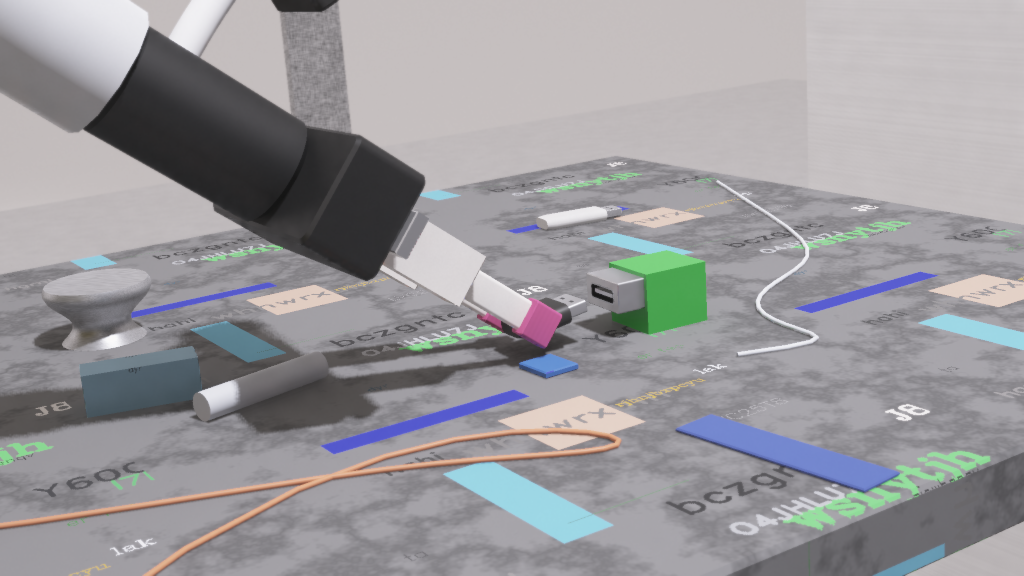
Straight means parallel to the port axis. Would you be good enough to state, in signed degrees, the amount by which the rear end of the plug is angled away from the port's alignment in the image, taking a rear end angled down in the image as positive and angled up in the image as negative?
+8.2°

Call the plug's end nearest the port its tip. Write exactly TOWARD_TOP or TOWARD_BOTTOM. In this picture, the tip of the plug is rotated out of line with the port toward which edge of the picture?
TOWARD_TOP

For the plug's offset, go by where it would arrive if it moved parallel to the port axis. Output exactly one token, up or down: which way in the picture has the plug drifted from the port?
down

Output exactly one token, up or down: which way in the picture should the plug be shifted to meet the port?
up

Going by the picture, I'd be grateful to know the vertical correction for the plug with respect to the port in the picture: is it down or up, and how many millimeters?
Up, 1.4 mm

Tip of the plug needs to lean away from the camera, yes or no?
Yes

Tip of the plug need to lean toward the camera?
No
